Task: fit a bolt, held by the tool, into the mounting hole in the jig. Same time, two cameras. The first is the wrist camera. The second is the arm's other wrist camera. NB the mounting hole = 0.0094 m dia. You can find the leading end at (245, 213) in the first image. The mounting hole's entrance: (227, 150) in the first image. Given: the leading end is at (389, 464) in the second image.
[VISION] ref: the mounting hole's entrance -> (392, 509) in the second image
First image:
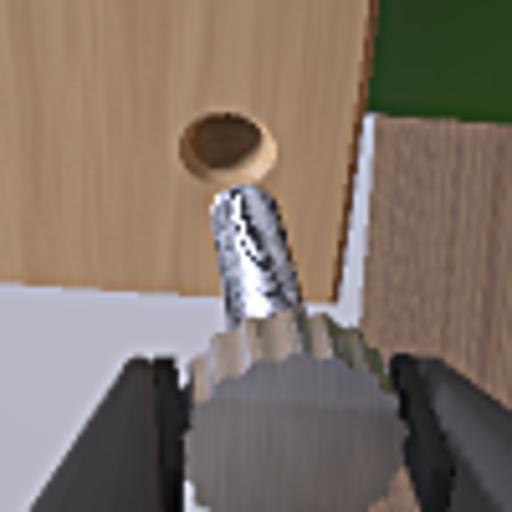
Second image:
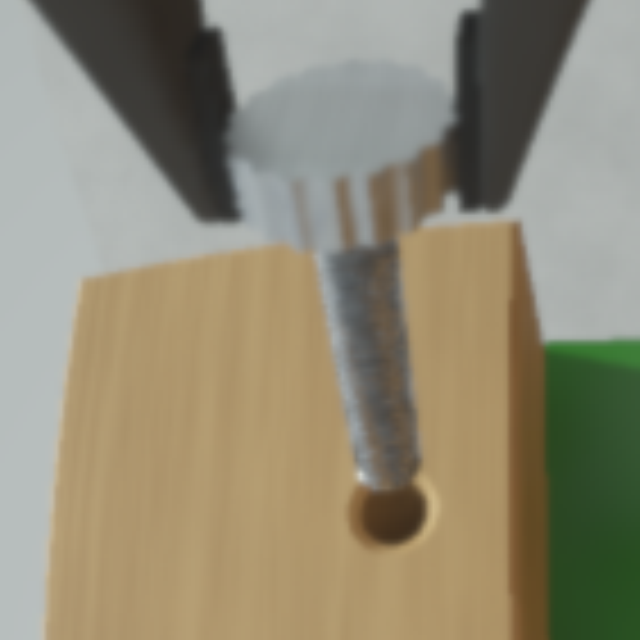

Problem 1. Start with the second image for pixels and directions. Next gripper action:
Tilt the bolt's tail end 6° to the left and 19° toward the bottom of the picture, pivoting on its leading end. Shift the bolt 3 mm to the left and 2 mm toward the bottom of the picture. Then slide it straight in.
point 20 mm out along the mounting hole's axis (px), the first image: (218, 263)
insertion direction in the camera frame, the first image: [0.11, -0.70, 0.71]
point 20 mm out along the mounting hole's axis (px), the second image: (352, 461)
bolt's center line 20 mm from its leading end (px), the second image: (371, 348)
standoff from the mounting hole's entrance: 13 mm
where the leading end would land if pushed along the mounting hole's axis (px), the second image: (412, 496)
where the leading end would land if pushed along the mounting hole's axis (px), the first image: (249, 141)
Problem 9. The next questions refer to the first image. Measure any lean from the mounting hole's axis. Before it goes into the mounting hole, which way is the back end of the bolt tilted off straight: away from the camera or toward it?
The back end is tilted 19° toward the camera.
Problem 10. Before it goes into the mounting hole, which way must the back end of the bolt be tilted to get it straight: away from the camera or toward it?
The back end must be tilted 19° away from the camera.
